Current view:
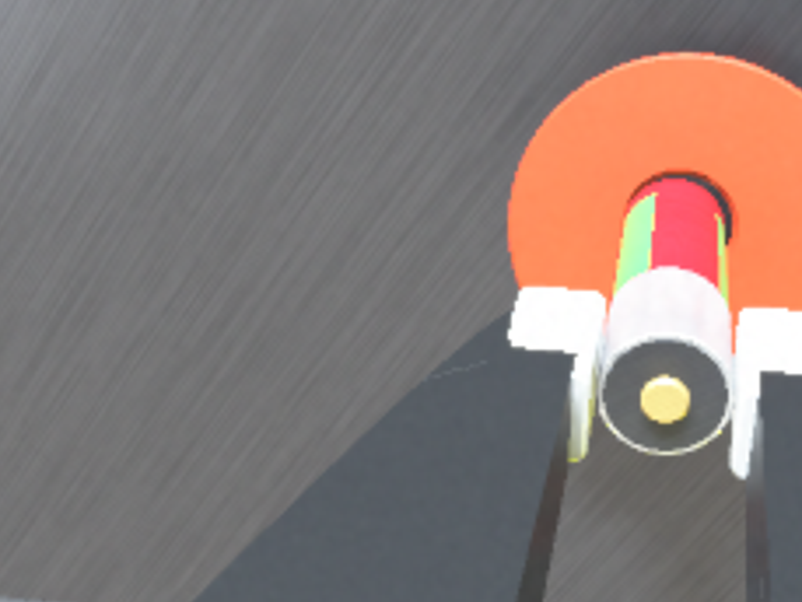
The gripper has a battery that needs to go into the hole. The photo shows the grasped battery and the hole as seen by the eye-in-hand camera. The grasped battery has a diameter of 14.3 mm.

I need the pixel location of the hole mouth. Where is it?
[680, 226]
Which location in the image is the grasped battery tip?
[673, 226]
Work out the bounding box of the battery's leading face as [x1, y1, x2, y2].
[623, 179, 724, 273]
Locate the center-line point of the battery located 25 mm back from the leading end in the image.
[670, 298]
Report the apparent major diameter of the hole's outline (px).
104
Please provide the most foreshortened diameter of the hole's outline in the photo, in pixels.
99
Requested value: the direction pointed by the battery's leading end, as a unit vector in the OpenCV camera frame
[0.04, -0.39, 0.92]
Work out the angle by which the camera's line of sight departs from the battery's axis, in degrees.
20
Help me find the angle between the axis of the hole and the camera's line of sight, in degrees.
16
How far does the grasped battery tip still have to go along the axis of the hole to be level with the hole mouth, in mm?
2 mm
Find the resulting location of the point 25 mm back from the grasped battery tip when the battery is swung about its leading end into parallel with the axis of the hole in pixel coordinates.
[653, 280]
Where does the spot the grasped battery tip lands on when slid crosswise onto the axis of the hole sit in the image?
[679, 230]
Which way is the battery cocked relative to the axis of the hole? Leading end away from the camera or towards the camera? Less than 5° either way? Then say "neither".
neither
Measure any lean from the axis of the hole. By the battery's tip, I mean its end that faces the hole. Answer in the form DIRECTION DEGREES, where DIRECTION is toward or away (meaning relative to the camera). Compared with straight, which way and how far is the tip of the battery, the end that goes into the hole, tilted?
toward 3
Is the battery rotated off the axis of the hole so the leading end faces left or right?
left
